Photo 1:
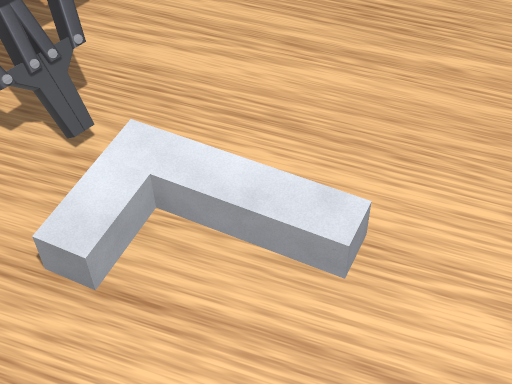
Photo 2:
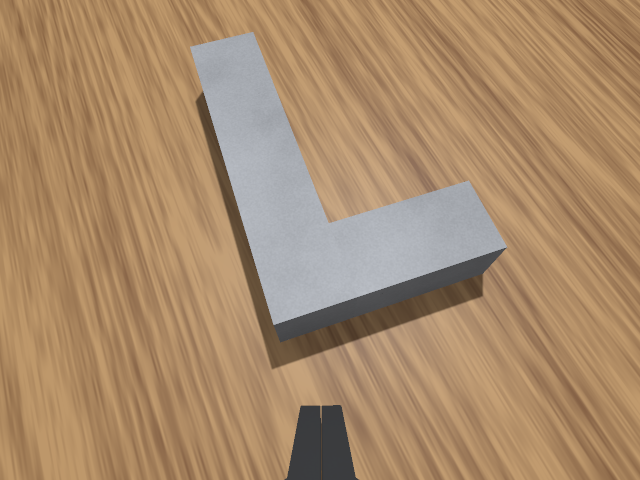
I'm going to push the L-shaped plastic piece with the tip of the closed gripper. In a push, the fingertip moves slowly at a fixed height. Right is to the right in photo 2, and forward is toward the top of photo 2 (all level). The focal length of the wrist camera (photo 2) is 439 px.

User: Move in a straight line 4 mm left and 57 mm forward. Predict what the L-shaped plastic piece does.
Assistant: It slides along with almost no turn.
